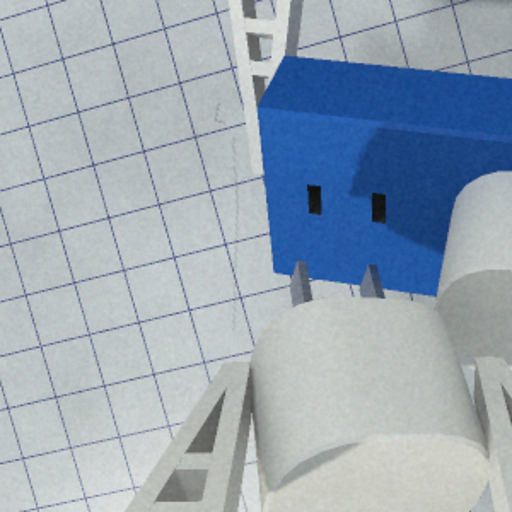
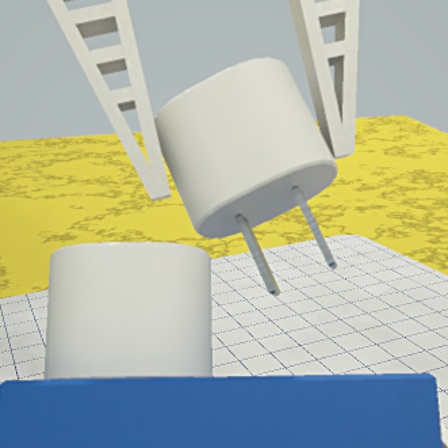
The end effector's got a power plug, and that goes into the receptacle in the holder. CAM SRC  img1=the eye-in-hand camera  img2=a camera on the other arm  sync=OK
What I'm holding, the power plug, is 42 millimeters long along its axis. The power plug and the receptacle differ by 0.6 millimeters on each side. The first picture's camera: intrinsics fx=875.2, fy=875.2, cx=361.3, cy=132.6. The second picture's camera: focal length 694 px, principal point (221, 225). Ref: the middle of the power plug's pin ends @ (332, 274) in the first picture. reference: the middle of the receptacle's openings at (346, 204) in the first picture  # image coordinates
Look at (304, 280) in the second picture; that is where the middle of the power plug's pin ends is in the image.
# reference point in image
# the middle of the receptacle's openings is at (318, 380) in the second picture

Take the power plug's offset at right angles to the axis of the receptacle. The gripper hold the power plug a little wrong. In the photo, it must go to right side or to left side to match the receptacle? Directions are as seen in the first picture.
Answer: Left side
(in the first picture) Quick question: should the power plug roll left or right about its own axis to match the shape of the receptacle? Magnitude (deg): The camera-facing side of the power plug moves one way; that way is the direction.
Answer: 16 degrees left
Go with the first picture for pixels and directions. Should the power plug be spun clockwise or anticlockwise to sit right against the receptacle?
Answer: anticlockwise
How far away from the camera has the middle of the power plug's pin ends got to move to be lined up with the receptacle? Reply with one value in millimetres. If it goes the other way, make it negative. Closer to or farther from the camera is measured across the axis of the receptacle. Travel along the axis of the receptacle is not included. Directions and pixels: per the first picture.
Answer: +1.2
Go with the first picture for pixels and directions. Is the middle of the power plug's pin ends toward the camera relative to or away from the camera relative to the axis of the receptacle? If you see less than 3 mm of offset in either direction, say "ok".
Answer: ok
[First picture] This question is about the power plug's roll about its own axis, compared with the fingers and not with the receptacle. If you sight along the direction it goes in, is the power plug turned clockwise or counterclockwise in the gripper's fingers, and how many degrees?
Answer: Clockwise, 16 degrees
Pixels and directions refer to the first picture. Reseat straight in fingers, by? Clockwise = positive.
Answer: -16°
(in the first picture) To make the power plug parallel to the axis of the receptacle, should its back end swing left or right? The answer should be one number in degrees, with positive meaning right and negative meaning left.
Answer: -22
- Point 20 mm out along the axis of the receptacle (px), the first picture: (321, 278)
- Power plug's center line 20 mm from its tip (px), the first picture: (352, 367)
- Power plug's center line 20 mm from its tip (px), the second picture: (263, 192)
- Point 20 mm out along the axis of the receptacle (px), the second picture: (312, 277)
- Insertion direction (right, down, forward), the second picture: [0.02, 0.96, -0.27]
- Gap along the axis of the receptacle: 19.2 mm
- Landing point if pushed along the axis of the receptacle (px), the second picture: (309, 380)
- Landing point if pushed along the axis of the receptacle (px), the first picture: (355, 202)
